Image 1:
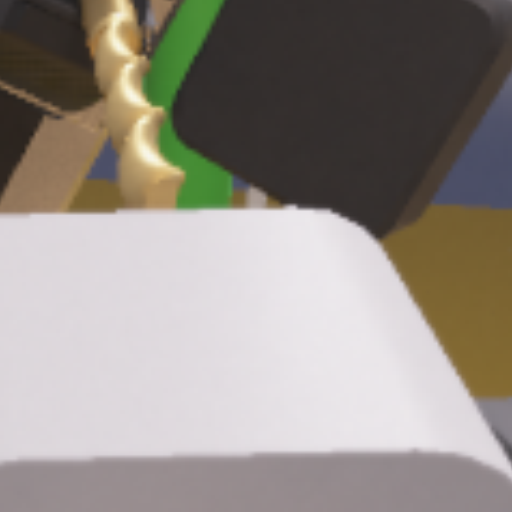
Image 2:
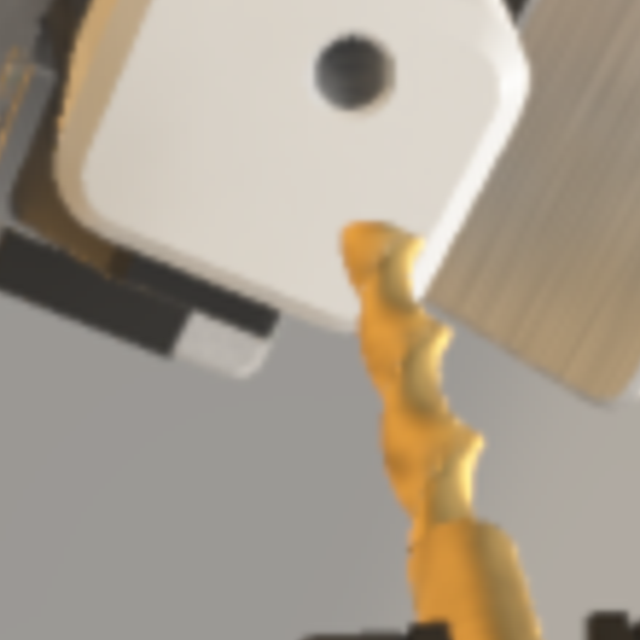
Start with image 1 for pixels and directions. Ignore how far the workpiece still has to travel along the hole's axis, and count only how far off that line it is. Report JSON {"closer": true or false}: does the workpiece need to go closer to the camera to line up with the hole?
{"closer": false}
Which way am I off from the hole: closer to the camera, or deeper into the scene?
Closer to the camera.
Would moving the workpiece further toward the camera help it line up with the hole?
No
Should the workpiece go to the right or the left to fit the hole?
It should go to the right.
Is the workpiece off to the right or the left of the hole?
It's off to the left.
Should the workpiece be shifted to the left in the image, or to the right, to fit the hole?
It should be shifted to the right.
